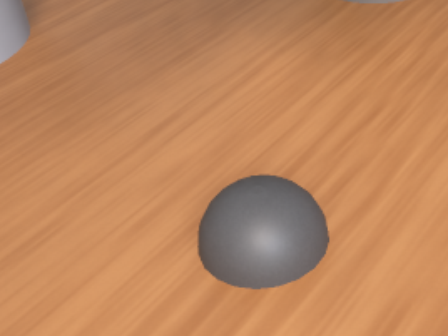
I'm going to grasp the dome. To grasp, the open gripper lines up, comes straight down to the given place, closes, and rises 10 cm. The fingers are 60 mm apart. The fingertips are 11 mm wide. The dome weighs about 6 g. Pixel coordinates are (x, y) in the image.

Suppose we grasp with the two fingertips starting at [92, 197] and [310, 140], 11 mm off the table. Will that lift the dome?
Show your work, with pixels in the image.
Way in: clear.
Between the pads: nothing. They close 4 mm to the side of it.
Answer: No.
